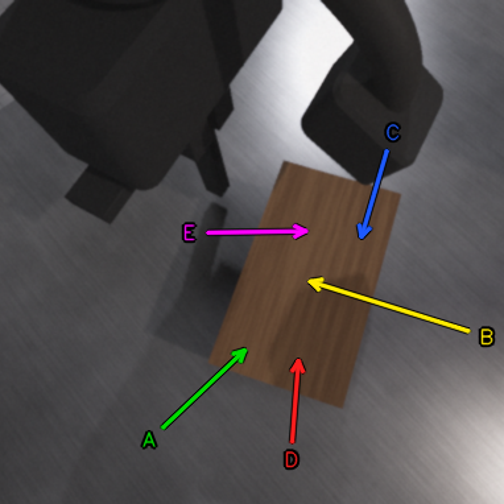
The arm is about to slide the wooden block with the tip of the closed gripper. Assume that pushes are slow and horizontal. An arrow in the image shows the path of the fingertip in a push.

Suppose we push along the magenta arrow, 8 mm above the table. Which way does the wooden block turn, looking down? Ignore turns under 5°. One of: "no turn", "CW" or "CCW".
CW
